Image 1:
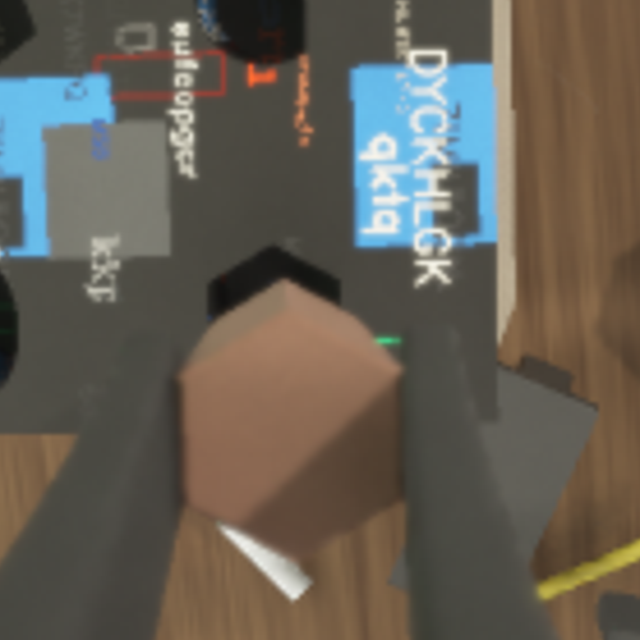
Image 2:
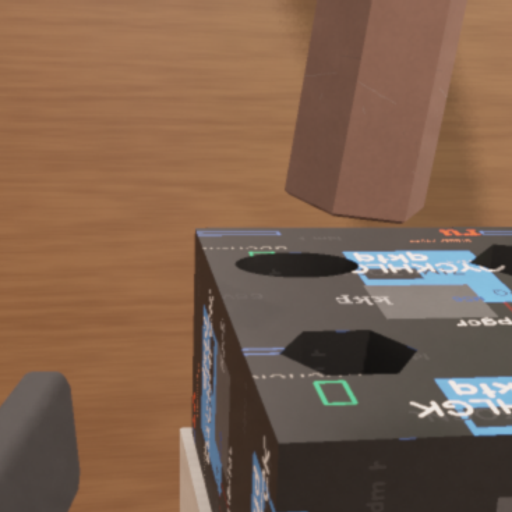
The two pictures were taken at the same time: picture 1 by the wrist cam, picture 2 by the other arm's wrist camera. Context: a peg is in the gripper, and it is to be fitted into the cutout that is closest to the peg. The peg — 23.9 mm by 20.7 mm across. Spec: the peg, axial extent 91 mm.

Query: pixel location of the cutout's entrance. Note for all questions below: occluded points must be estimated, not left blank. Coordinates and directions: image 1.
(274, 319)

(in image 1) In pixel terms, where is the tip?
(286, 360)

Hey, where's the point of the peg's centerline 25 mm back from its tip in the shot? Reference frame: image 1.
(287, 375)

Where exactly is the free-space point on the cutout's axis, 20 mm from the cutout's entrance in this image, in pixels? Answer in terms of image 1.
(269, 342)

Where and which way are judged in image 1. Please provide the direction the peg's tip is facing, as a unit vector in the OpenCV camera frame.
[-0.04, -0.04, 1.00]

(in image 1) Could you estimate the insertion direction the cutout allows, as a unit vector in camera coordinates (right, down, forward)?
[0.00, -0.16, 0.99]

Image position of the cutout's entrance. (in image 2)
(349, 351)

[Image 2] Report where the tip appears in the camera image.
(354, 202)

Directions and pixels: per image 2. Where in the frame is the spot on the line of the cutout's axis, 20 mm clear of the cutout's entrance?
(355, 241)

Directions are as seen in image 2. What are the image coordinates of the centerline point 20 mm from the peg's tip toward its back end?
(377, 82)

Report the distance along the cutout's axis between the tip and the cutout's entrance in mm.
27.5 mm

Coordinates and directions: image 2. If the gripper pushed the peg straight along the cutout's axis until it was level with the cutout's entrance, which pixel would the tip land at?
(345, 357)

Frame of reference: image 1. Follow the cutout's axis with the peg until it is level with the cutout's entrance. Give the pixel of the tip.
(291, 326)

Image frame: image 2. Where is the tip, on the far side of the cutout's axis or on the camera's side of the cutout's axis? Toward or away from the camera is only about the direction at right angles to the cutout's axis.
Camera's side

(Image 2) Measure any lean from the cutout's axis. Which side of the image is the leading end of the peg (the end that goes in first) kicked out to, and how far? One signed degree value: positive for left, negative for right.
7°
